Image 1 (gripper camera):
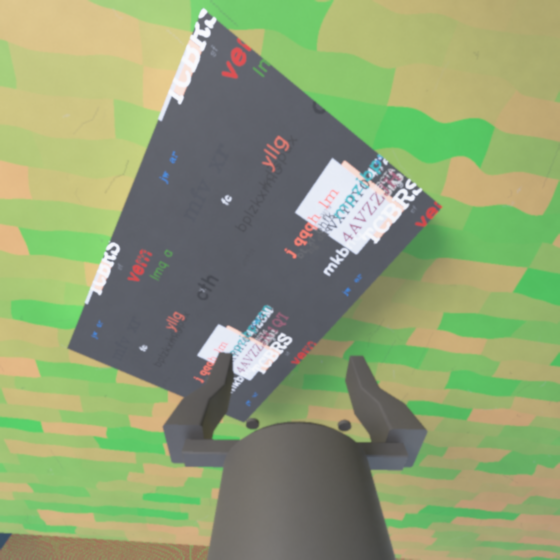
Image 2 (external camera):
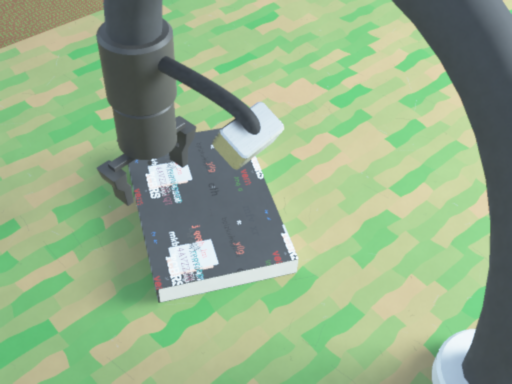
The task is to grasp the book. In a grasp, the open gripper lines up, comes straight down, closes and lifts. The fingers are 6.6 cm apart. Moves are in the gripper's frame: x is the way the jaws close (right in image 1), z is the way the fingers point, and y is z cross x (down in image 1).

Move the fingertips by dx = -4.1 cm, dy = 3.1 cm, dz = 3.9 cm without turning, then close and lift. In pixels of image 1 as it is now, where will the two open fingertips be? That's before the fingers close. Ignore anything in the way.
(189, 357) and (276, 359)

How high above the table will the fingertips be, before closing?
1.0 cm

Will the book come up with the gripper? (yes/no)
no
